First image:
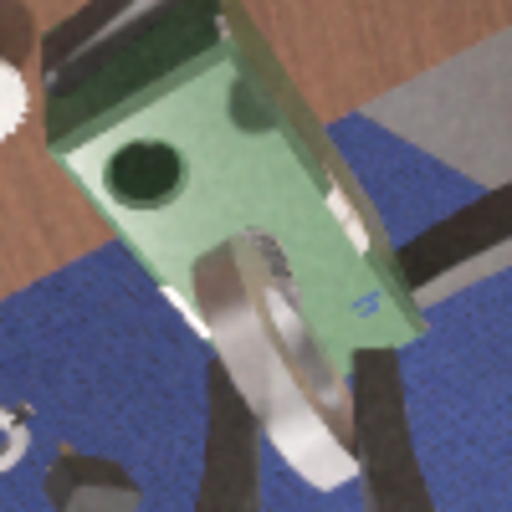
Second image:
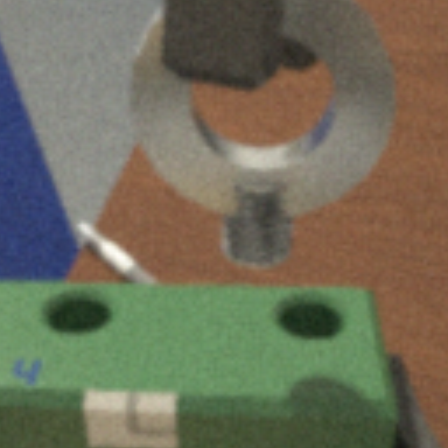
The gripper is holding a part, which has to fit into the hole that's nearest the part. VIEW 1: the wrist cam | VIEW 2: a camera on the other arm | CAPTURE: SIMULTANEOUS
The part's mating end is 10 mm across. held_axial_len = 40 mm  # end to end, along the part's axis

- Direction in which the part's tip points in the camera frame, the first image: [-0.14, -0.50, 0.85]
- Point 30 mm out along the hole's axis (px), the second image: (322, 144)
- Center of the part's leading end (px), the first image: (249, 256)
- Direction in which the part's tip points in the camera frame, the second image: [0.05, 0.82, 0.57]
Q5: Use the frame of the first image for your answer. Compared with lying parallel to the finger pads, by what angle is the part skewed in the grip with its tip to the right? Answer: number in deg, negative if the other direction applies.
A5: -10
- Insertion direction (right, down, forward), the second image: [0.07, 0.84, 0.53]
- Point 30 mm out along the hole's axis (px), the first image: (166, 299)
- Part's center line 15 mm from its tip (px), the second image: (260, 154)
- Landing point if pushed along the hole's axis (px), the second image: (253, 349)
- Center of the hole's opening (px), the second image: (312, 315)
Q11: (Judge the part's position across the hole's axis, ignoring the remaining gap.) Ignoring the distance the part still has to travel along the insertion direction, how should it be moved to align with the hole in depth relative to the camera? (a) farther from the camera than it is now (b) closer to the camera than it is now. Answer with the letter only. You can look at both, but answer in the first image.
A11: b
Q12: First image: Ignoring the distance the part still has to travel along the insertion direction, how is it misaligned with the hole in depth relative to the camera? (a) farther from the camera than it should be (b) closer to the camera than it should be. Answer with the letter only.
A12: a
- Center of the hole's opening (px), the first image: (146, 174)
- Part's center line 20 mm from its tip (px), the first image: (277, 344)
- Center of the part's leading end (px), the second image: (256, 250)
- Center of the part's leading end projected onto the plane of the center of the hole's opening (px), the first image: (231, 186)
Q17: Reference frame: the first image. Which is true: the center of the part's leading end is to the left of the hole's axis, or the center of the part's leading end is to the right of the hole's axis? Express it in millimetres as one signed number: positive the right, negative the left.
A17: 12
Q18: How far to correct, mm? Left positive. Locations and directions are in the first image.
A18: 12 mm
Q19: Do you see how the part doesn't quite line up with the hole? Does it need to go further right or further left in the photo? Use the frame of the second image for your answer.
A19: It needs to go further right.
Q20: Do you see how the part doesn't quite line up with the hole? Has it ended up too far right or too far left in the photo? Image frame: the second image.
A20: It's ended up too far left.
